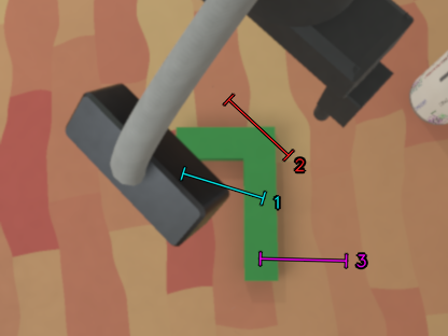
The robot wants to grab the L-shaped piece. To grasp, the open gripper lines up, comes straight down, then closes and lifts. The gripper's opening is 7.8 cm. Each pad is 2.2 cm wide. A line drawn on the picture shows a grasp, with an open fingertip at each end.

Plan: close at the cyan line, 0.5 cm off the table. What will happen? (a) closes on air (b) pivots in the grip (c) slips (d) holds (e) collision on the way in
e
